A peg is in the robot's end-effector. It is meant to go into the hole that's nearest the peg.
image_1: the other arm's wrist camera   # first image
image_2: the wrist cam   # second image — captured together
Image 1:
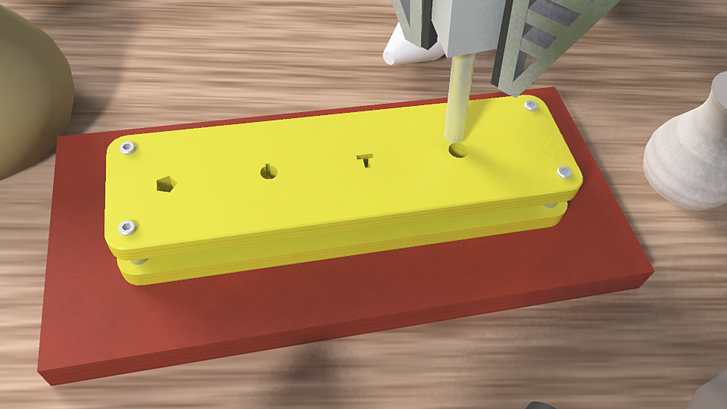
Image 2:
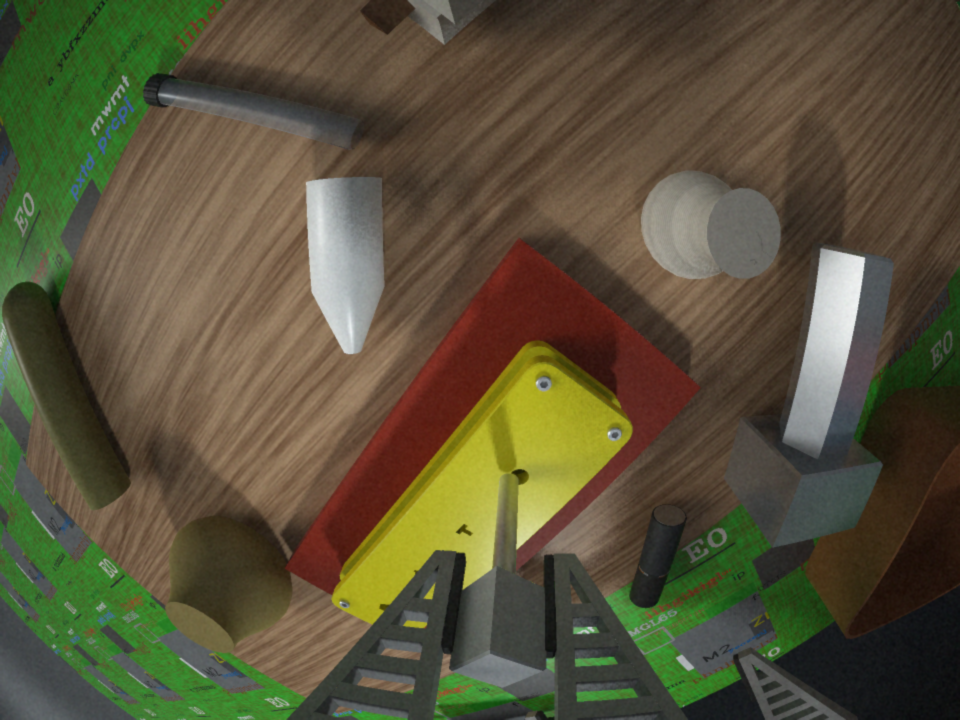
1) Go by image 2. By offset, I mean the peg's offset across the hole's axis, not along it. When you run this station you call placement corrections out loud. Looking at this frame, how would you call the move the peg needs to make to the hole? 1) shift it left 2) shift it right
2
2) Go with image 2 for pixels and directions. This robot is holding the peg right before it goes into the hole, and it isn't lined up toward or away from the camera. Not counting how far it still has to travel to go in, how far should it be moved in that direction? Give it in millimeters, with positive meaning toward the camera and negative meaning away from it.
-1 mm
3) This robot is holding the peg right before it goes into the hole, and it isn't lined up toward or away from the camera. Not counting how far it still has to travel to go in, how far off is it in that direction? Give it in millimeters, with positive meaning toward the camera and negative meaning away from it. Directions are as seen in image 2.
+1 mm
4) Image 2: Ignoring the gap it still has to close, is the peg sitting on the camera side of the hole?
Yes
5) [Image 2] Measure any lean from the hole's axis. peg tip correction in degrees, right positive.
-4
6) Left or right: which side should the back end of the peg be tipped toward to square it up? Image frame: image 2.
Right
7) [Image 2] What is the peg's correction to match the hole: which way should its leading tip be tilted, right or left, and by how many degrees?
Left, 4 degrees
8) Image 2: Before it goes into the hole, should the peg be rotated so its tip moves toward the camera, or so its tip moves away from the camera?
It should be rotated so its tip moves away from the camera.
